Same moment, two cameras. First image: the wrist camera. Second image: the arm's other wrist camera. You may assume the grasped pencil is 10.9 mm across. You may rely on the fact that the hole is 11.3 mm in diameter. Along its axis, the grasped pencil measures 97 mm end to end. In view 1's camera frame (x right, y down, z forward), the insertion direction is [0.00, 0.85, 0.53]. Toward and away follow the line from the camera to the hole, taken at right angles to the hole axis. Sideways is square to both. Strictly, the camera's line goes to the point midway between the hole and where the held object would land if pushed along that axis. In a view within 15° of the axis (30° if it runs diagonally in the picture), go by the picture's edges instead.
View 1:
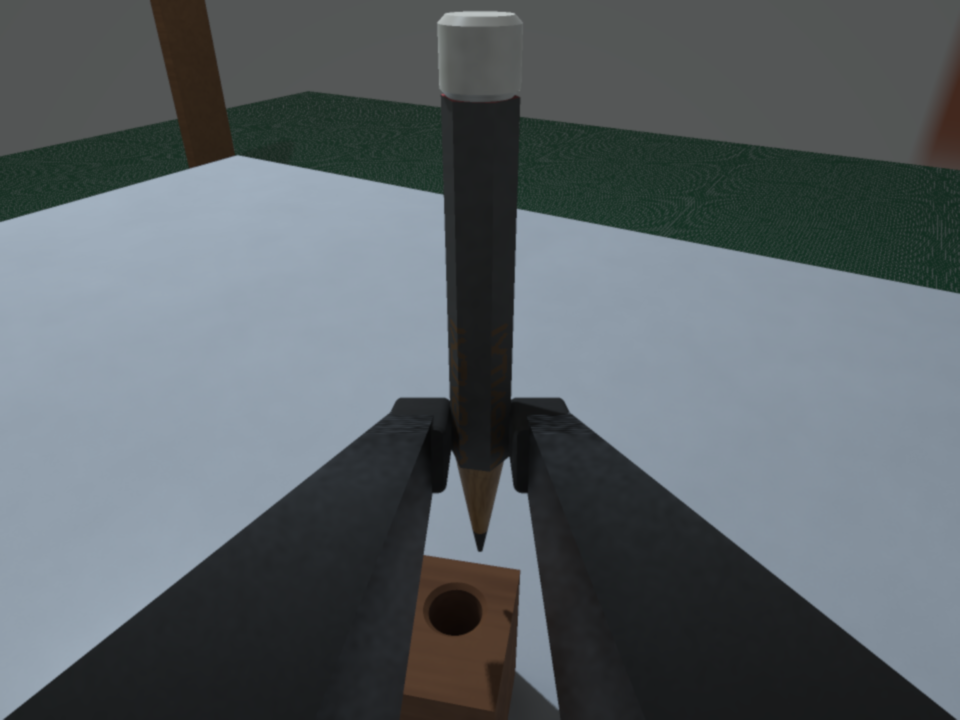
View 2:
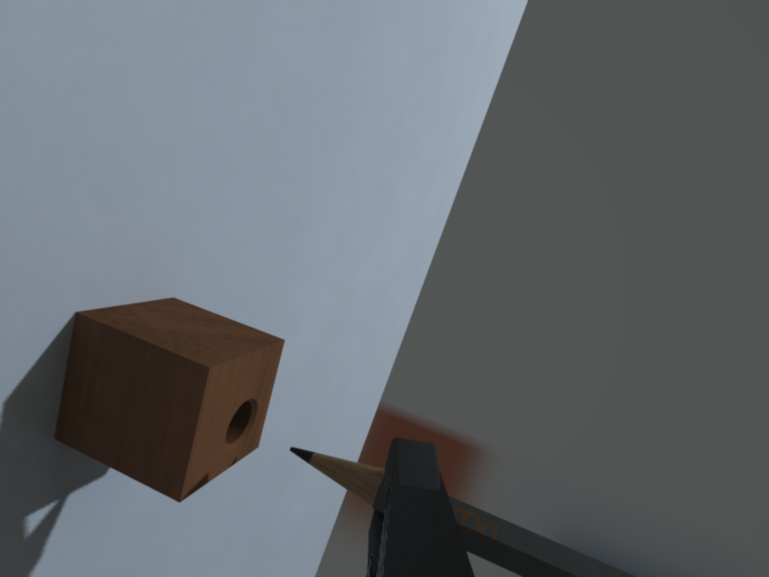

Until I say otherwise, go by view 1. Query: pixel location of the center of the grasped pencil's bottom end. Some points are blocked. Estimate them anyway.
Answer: (480, 550)

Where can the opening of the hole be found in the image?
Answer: (455, 608)

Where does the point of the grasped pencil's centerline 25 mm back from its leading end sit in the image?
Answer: (480, 455)

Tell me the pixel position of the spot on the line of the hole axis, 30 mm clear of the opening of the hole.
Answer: (452, 502)

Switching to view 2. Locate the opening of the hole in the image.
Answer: (242, 424)

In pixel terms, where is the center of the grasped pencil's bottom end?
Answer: (290, 448)

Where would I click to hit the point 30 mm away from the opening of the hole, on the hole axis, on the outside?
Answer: (348, 471)

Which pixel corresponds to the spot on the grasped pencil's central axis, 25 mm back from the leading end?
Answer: (378, 487)

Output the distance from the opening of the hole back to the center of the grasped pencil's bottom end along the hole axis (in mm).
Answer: 12.2

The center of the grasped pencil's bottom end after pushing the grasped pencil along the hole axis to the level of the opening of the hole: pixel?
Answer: (250, 430)

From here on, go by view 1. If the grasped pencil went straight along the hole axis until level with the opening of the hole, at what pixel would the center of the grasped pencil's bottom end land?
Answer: (480, 589)

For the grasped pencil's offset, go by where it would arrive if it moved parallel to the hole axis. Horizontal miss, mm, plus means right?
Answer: 5.3 mm

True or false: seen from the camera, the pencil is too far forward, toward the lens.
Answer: False

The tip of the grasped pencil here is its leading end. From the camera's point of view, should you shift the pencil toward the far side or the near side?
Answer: The near side
